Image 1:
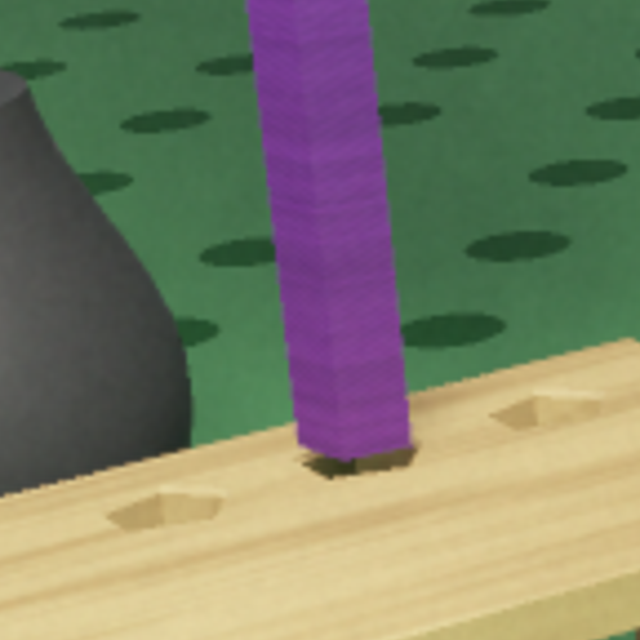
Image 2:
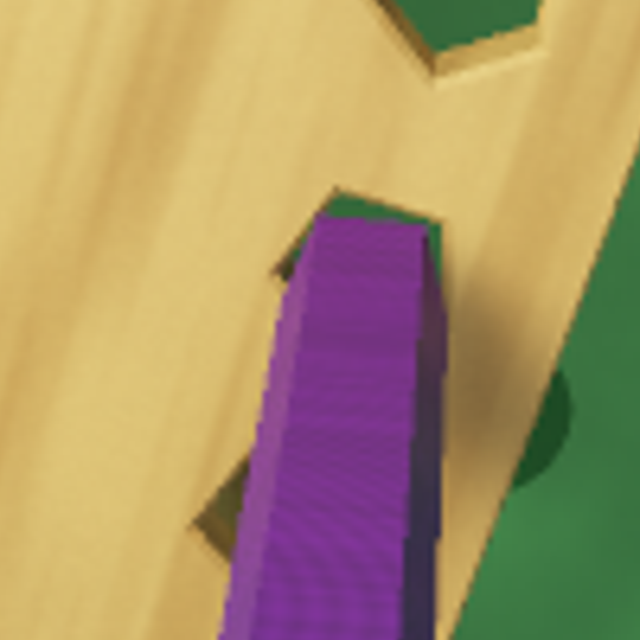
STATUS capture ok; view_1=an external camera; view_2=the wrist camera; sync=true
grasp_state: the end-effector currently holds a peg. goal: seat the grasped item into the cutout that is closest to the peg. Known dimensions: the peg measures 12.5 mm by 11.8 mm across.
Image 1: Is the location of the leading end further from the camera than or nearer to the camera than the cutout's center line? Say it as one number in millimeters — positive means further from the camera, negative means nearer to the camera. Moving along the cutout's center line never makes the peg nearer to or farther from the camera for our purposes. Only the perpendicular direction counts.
-0.1
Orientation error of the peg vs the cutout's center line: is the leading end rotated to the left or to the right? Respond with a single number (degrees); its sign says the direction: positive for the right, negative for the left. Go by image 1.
-1.0
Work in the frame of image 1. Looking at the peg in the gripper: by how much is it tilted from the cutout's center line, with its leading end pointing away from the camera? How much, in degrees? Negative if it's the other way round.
0.7
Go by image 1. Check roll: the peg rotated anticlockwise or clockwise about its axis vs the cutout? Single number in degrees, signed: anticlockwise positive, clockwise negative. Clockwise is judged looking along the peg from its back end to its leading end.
13.0
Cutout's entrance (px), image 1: x=360, y=455
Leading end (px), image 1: x=359, y=439
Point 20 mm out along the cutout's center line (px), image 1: x=338, y=273
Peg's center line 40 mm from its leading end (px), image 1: x=319, y=65
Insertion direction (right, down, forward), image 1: [0.07, 0.91, 0.41]
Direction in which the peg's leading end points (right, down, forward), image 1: [0.05, 0.91, 0.42]
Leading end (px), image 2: x=366, y=286
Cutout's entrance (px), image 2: x=368, y=277
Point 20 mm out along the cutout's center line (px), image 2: x=361, y=396
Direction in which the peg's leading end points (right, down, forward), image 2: [0.02, -0.46, 0.89]
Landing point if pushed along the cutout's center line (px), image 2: x=366, y=276
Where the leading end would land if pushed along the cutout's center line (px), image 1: x=361, y=456
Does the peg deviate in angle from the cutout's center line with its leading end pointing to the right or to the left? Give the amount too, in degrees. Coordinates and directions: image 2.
Right, 1.1°
